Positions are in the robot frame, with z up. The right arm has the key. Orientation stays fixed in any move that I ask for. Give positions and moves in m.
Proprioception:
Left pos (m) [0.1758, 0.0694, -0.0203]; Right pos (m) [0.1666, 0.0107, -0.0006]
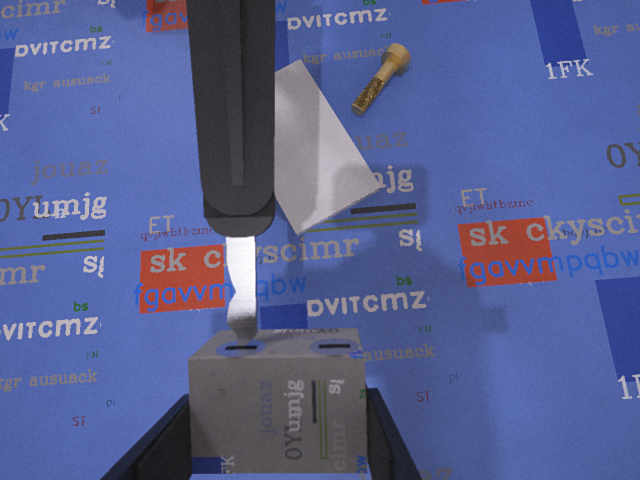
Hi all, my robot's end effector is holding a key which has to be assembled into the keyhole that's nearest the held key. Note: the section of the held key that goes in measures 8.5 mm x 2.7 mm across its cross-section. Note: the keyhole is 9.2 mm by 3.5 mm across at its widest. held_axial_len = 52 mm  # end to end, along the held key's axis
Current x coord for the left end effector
0.1758
